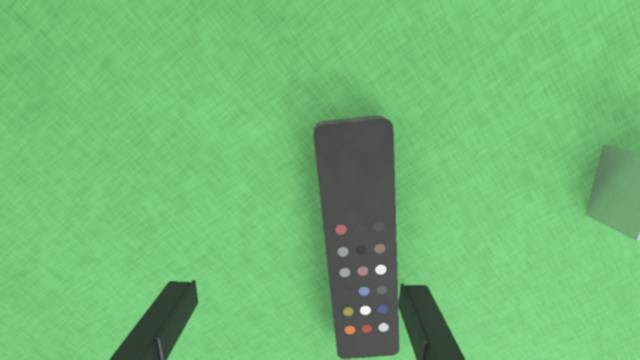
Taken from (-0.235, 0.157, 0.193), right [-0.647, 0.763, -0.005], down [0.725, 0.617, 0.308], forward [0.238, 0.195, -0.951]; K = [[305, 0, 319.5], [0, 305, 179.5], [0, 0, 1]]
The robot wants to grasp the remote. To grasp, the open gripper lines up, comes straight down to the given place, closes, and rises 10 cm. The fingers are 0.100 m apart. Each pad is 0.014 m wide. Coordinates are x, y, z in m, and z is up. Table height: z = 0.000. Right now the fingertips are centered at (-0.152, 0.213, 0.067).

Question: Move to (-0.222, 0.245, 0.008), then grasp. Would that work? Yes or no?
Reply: No

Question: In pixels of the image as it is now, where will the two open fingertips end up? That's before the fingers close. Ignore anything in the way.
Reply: (335, 189) and (491, 191)

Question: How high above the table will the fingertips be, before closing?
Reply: 0.008 m

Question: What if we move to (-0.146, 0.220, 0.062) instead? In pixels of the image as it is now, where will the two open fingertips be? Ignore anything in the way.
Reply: (206, 299) and (399, 302)

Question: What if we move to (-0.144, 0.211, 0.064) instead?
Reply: (188, 294) and (384, 297)

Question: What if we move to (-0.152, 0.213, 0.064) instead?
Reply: (199, 288) and (397, 291)
